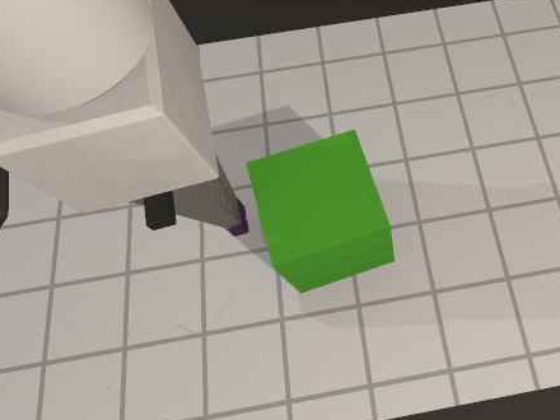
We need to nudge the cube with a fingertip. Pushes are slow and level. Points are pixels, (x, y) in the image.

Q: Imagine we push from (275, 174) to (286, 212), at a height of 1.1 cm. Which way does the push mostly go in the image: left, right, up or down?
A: down

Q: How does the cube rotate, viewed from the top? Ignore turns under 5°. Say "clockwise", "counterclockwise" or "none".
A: counterclockwise
